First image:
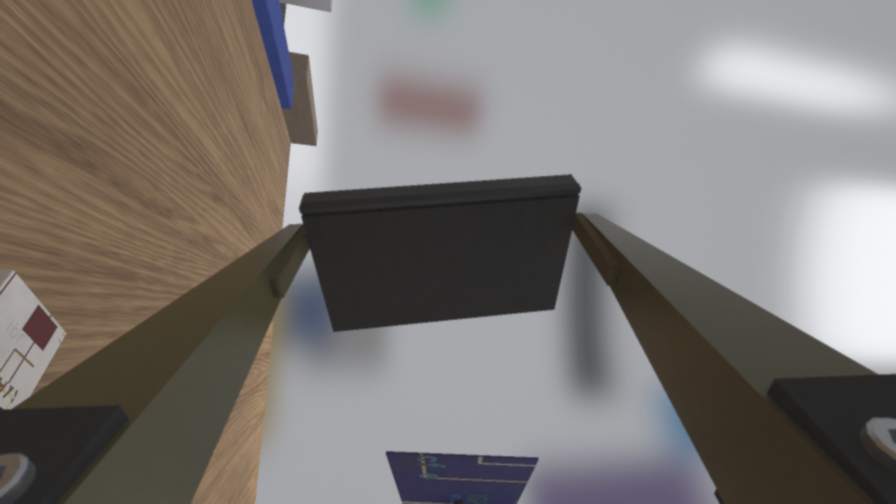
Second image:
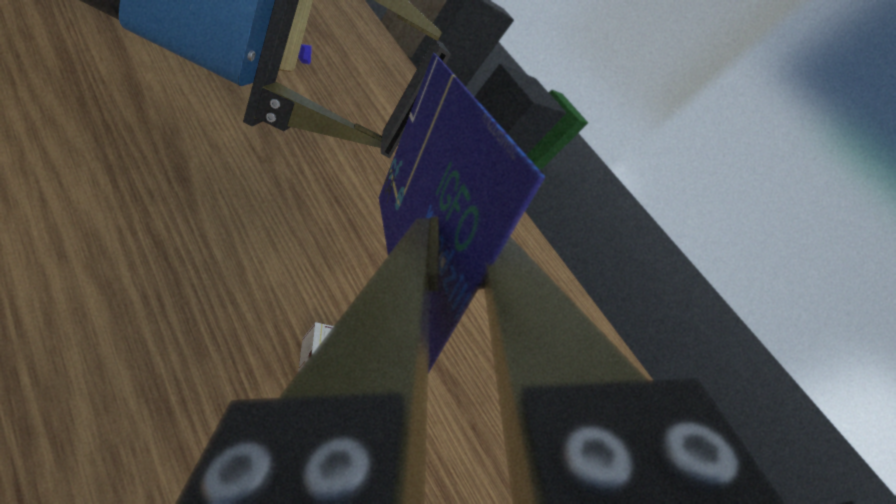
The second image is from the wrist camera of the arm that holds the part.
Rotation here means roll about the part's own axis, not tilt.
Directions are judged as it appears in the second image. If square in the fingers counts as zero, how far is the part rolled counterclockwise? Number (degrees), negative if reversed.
-27
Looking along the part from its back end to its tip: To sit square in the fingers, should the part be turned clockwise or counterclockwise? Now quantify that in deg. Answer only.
27° counterclockwise
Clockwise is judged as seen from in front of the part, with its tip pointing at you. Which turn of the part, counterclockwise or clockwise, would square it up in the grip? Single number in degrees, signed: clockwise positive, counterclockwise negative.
27
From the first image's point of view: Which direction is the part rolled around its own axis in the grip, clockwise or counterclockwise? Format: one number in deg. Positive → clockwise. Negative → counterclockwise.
-27
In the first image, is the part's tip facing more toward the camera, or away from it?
Toward
